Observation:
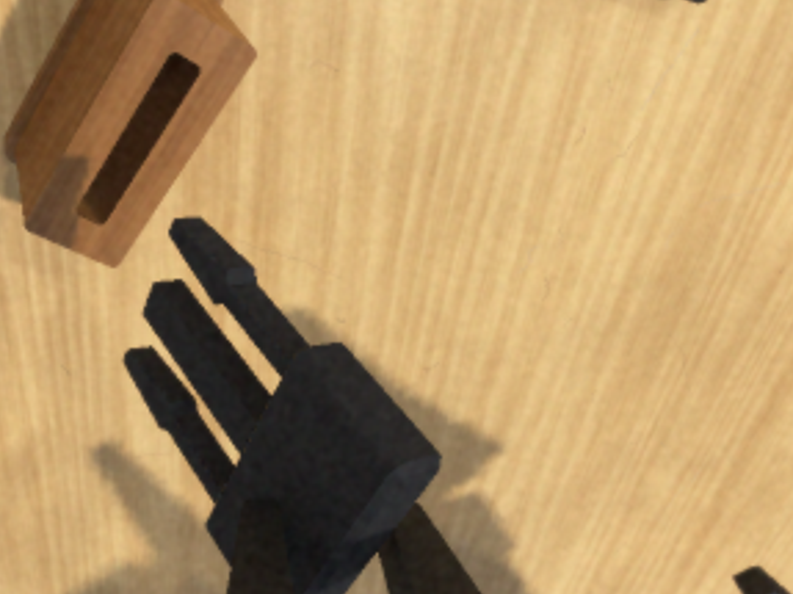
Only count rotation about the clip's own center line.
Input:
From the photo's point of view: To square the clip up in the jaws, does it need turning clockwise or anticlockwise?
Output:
Anticlockwise
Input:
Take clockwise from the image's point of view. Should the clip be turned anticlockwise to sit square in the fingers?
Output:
Yes
